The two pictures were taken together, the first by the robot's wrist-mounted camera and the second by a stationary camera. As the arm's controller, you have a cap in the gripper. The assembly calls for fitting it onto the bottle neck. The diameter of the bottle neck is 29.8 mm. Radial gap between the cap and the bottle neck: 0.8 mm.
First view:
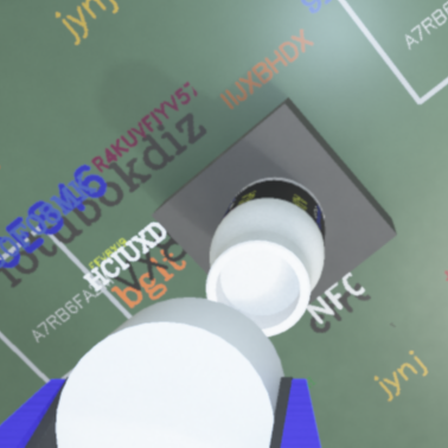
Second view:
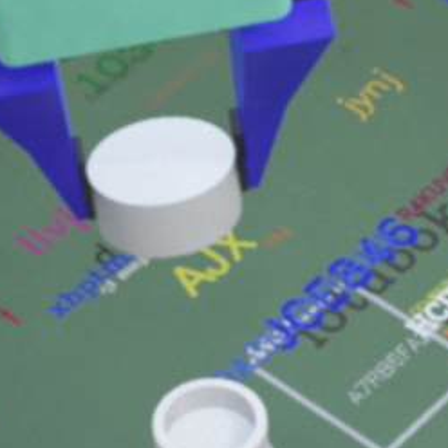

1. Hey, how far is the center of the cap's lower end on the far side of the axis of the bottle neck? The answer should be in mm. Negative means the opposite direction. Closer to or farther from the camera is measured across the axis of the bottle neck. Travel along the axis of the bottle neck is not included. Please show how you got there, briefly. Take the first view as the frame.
The first view: leading end at (191, 390), bottle neck at (258, 290)
The second view: leading end at (169, 213), bottle neck at (209, 421)
Let g be the gap along the axis, d the offset away from the first view's camera, and s the offset to the right in the first view
s ≈ -7.4 mm
In the first view it looks 20.0 mm out along the axis: 0.41 g + 0.91 d + 0.04 s = 20.0
In the second view it looks 50.0 mm out along the axis: 0.64 g - 0.75 d - 0.17 s = 50.0
Solving: g = 66.9 mm, d = -7.9 mm
=> -7.9
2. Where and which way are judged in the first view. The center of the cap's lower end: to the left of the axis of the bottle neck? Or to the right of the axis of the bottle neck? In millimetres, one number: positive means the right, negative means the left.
-7.4
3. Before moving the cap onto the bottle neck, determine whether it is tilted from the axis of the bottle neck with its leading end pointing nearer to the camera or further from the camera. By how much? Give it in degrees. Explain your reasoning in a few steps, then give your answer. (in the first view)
If it were straight, the cap would be seen about 33° from end-on
It's seen about 26° from end-on
Its back end leans 33 - 26 = 7° nearer to the camera, so its leading end points further from the camera
=> Further, 7°
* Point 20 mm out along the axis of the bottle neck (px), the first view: (249, 322)
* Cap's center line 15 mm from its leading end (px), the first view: (165, 428)
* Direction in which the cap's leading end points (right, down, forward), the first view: [0.00, -0.05, 1.00]
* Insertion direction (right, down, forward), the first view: [-0.05, -0.21, 0.98]
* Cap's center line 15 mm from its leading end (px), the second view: (161, 161)
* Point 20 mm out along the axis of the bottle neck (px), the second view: (205, 370)
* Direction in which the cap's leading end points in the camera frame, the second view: [0.10, 0.70, 0.71]
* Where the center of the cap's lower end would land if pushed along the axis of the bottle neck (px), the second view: (186, 395)
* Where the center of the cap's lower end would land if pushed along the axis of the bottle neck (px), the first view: (241, 258)
